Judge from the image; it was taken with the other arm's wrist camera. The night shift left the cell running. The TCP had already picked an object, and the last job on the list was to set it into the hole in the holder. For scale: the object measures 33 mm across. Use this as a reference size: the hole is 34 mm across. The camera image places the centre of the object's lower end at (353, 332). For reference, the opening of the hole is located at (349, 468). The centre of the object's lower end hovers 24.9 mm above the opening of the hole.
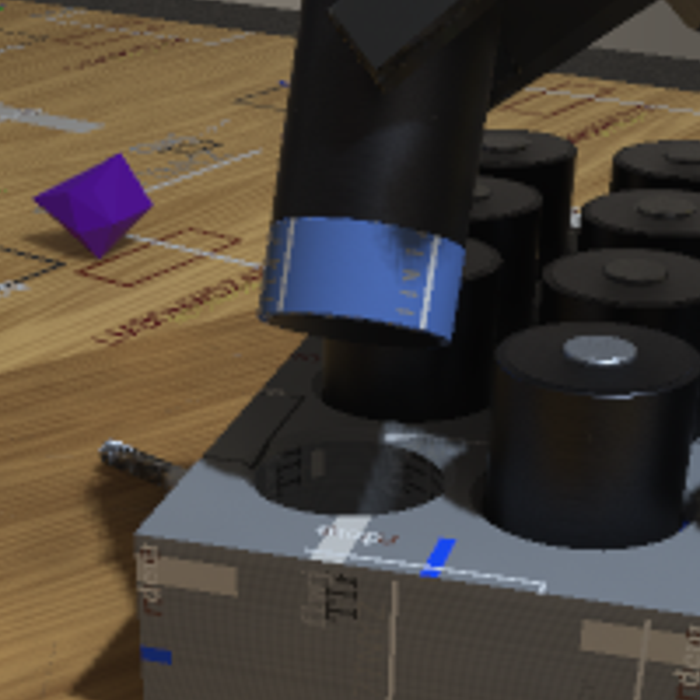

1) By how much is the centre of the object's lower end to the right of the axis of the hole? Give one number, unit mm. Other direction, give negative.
0.1

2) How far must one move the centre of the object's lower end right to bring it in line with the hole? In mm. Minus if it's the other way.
-0.1

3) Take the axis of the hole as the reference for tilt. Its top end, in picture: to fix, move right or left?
left

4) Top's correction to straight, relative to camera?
27° toward the camera.

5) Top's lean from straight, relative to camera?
27° away from the camera.

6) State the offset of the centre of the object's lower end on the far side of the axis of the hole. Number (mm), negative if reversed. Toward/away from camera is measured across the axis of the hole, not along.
0.2

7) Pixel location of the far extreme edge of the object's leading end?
(347, 342)

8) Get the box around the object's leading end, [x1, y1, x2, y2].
[256, 313, 450, 349]

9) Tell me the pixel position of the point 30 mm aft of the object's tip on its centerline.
(380, 148)

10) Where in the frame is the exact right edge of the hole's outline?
(445, 469)

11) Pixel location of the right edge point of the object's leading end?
(450, 345)

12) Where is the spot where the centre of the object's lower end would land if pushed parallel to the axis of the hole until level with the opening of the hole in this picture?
(349, 468)
